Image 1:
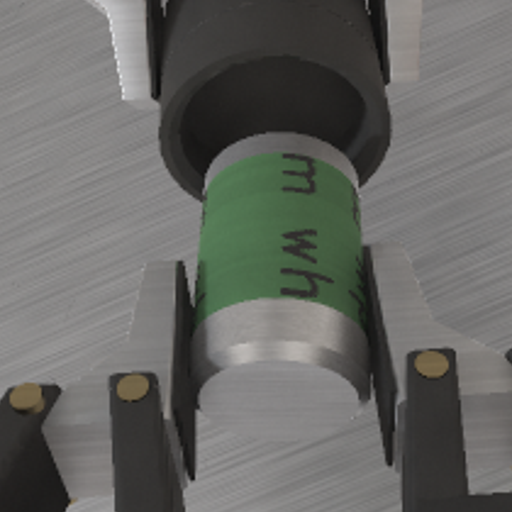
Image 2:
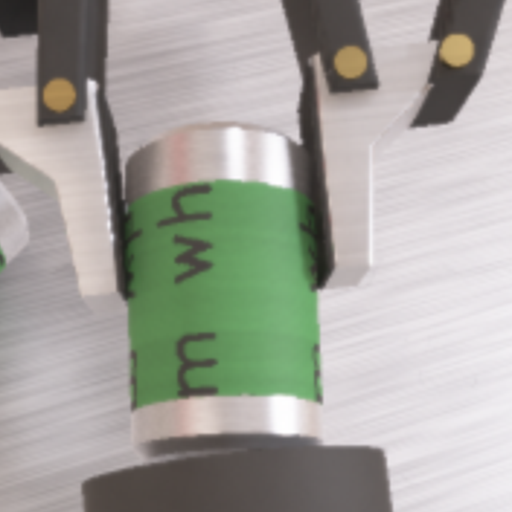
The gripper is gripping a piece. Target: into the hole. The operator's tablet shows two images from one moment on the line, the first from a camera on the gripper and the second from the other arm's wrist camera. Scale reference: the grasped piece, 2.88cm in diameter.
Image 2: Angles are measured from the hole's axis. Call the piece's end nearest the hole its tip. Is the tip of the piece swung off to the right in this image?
No.
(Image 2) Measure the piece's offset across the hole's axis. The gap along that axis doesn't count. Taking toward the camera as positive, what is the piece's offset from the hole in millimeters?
-8.1 mm
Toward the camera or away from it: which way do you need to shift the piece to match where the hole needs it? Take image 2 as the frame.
Toward
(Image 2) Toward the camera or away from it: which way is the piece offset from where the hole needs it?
Away
